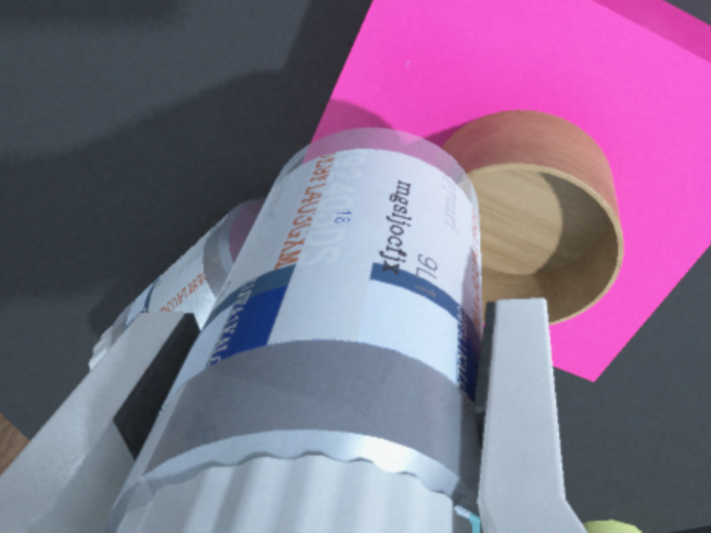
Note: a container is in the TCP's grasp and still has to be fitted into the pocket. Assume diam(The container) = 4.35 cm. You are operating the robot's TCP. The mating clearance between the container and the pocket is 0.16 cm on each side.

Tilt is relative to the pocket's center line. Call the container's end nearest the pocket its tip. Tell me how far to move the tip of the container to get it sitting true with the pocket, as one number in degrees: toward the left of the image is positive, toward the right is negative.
-6°
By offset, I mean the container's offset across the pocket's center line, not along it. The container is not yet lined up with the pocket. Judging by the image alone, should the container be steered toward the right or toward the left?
Toward the right
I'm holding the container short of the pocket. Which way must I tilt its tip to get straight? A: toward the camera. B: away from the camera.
A
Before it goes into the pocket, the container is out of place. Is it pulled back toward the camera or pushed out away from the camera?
Pulled back
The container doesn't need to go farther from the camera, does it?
Yes, it does.
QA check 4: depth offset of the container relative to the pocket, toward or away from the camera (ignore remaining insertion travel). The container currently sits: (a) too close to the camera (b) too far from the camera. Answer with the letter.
a
